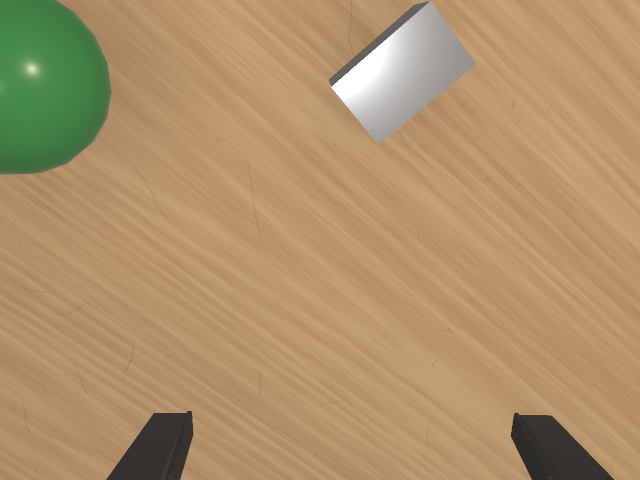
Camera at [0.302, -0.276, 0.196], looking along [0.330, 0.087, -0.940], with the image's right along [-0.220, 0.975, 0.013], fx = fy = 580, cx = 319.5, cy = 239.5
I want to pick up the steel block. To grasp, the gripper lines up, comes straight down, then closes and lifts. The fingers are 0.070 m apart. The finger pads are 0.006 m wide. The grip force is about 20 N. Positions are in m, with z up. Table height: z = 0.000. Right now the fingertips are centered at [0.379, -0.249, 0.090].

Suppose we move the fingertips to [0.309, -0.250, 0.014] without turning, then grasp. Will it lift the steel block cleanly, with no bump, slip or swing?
Yes

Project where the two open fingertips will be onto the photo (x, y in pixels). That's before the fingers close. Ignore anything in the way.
[272, 73] and [503, 77]

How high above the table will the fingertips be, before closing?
0.014 m
